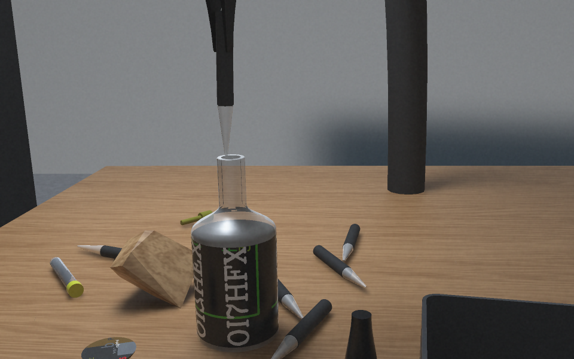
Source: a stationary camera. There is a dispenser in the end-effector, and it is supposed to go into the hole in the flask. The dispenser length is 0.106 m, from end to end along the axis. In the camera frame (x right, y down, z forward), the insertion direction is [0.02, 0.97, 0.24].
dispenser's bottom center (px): (226, 155)
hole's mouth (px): (230, 157)
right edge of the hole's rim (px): (240, 156)
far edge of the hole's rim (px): (230, 155)
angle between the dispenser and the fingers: 4 degrees
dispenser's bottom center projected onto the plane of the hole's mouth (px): (226, 157)
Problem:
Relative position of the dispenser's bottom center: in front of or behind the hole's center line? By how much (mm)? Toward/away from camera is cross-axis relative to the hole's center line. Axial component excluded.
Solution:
Can't tell exactly from this view: somewhere between 4.0 mm in front and 12.0 mm behind. A closer look or another angle would help.
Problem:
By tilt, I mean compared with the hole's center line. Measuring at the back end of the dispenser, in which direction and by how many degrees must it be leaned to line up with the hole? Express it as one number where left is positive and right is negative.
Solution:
+2°
